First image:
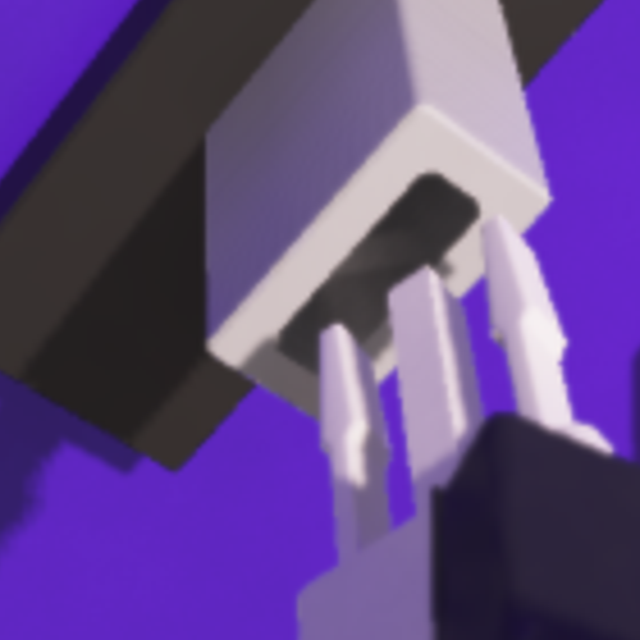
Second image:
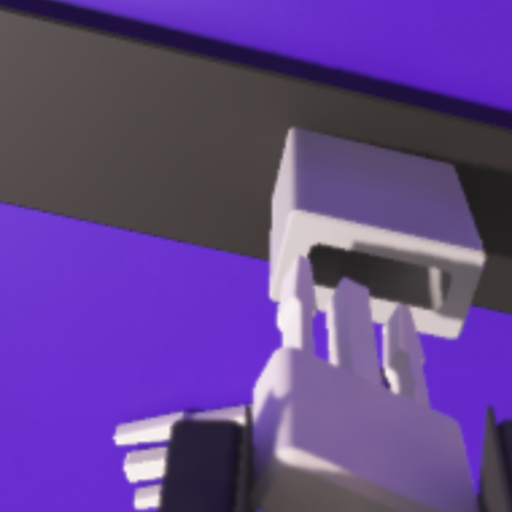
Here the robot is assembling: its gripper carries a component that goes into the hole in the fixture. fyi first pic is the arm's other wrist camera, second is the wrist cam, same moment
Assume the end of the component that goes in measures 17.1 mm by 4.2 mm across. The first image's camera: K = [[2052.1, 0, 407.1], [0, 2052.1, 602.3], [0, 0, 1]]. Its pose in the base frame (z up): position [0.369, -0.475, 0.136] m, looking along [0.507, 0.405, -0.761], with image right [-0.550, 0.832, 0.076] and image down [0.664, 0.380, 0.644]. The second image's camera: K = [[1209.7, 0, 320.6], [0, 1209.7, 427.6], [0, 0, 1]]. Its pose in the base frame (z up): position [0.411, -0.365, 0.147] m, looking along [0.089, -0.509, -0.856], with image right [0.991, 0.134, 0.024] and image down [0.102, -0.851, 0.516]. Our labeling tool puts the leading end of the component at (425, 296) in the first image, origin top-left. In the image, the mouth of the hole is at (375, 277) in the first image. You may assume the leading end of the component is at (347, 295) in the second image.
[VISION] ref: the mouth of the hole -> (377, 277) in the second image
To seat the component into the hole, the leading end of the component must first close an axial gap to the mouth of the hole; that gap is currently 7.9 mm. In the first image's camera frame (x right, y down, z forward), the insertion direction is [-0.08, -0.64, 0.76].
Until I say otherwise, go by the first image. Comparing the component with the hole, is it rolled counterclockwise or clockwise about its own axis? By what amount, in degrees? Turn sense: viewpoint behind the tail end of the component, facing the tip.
Clockwise, 14°
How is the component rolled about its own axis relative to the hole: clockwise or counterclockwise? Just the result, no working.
Clockwise
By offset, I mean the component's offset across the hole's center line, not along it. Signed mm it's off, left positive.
-3 mm
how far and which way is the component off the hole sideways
3 mm right
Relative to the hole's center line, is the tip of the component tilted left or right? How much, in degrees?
0°
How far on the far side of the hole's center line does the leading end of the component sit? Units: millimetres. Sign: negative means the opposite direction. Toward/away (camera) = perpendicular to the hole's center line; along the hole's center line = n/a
-3
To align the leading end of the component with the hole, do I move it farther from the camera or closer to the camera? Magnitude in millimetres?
Farther, 3 mm
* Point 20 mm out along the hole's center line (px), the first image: (395, 437)
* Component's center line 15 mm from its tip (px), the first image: (444, 421)
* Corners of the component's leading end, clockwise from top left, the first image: (318, 335), (499, 212), (534, 255), (355, 375)
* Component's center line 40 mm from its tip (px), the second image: (365, 479)
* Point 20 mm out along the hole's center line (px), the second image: (388, 350)
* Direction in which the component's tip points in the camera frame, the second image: [-0.02, -0.52, 0.86]
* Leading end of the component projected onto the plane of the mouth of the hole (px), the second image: (344, 268)
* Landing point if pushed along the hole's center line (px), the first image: (415, 237)
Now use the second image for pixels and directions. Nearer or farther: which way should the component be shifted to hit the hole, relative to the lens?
Farther
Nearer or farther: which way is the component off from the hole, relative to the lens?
Nearer
